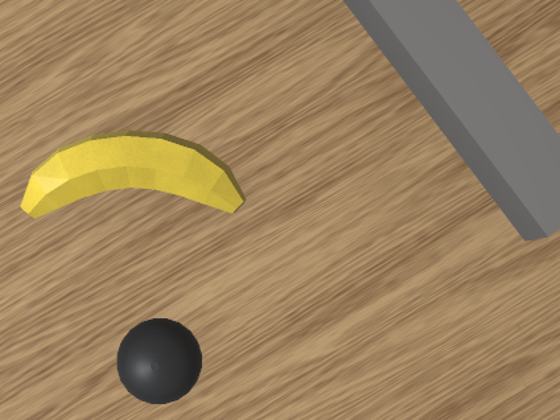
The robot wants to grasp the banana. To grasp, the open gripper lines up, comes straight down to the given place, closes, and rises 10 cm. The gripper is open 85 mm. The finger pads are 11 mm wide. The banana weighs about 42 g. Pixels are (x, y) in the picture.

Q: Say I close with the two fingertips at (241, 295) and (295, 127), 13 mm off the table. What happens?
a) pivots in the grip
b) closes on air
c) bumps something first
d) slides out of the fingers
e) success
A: b
